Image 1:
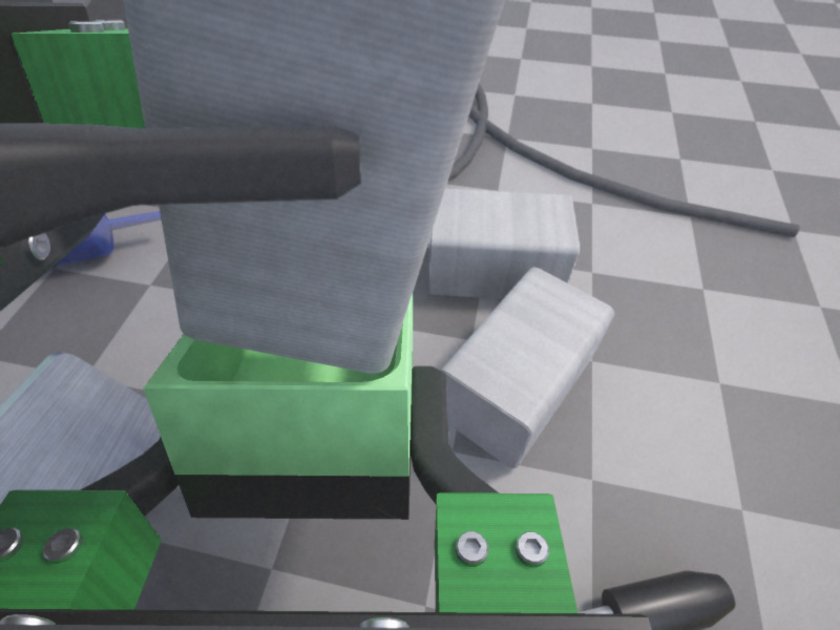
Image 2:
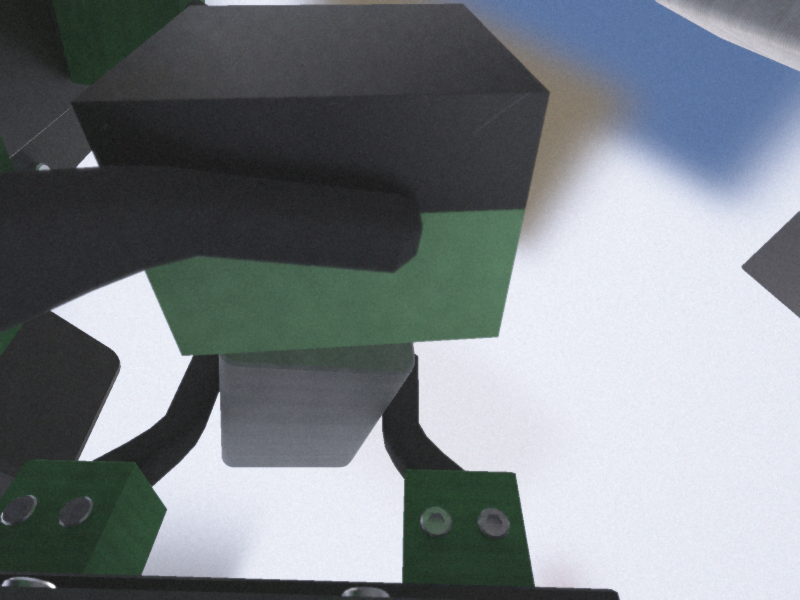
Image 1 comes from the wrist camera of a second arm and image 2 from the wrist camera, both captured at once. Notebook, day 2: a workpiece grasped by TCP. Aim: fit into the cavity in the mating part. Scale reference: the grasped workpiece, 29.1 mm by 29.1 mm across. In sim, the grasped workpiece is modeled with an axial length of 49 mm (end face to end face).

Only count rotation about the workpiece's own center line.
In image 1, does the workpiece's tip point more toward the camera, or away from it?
away

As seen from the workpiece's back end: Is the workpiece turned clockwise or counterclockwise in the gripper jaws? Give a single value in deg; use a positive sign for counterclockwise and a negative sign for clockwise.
-6

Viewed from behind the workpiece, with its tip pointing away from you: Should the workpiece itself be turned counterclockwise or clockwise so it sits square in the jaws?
counterclockwise
